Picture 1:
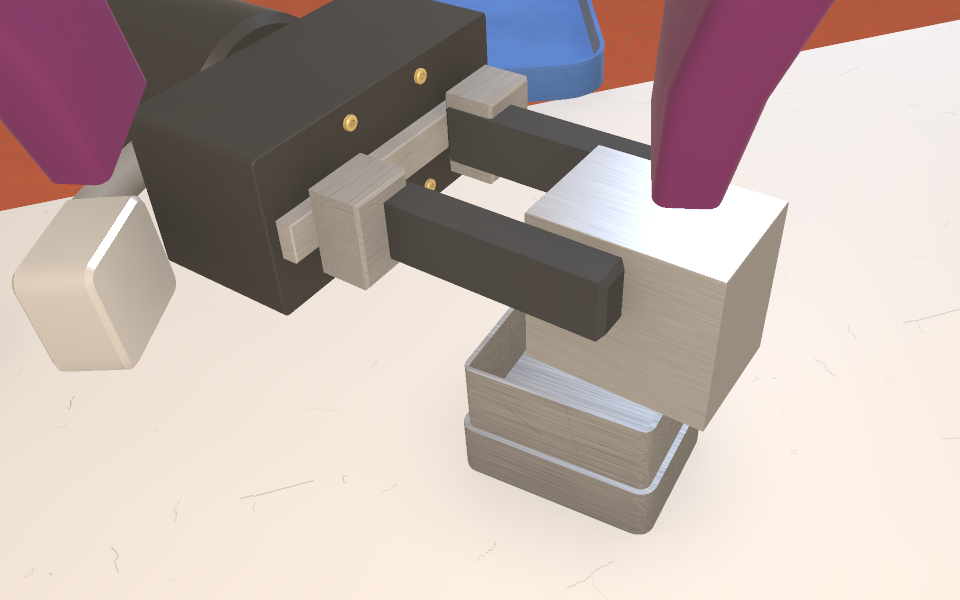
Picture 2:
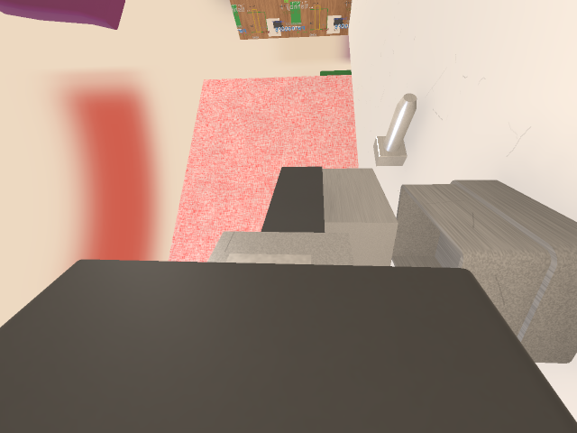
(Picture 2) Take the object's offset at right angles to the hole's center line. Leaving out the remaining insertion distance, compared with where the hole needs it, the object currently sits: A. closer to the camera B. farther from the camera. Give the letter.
B

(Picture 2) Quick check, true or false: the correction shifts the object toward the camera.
True

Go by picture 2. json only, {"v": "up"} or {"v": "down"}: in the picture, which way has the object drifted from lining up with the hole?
{"v": "up"}
